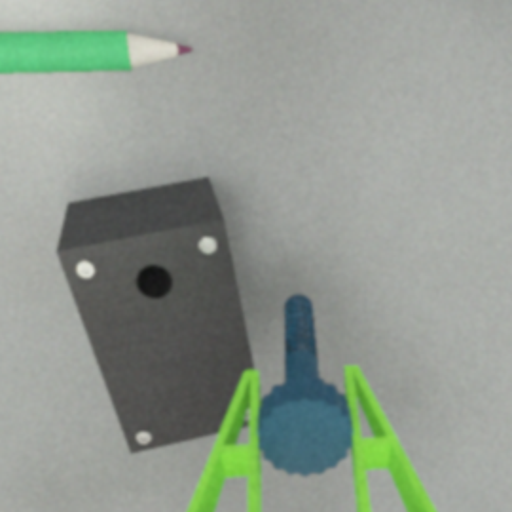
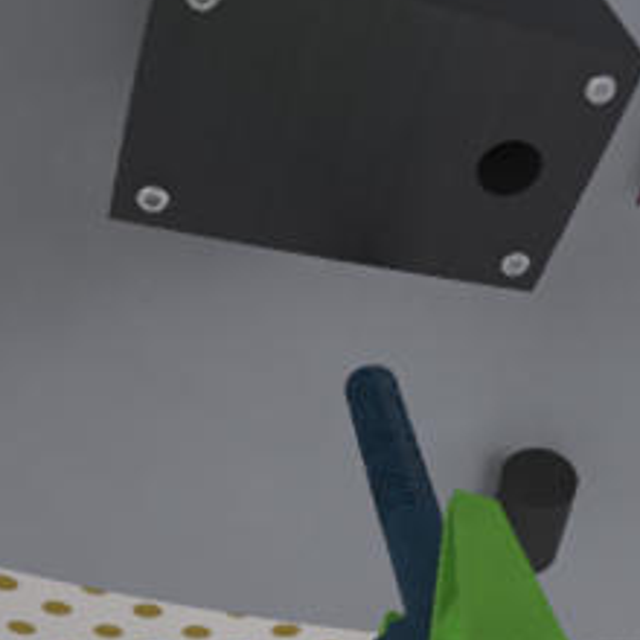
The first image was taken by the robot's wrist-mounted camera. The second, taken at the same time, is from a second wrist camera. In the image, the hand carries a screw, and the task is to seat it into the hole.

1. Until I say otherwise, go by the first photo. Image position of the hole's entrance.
(154, 282)
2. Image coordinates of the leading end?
(298, 306)
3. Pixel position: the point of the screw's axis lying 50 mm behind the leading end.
(304, 415)
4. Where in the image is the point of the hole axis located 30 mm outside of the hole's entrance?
(158, 334)
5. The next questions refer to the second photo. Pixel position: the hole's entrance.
(509, 168)
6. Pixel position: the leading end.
(370, 384)
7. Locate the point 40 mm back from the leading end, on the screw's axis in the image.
(431, 584)
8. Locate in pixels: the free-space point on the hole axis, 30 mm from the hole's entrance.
(566, 315)
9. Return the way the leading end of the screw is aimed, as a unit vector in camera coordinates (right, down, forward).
[-0.23, -0.37, 0.90]
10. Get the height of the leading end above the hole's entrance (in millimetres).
10 mm
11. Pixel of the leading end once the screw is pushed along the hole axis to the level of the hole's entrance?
(362, 337)
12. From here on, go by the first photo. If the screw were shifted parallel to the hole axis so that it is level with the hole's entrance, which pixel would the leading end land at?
(291, 291)
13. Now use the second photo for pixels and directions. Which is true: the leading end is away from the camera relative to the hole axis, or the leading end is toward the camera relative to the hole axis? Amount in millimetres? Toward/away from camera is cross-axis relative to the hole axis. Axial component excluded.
Away, 25 mm
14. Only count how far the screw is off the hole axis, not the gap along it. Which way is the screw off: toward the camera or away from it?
Away from the camera, 25 mm.
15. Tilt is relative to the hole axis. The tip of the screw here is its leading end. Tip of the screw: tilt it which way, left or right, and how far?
6° to the right
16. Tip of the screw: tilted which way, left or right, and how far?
6° to the left
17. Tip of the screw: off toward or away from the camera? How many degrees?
Away, 9°
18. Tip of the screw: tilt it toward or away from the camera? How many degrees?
Toward, 9°
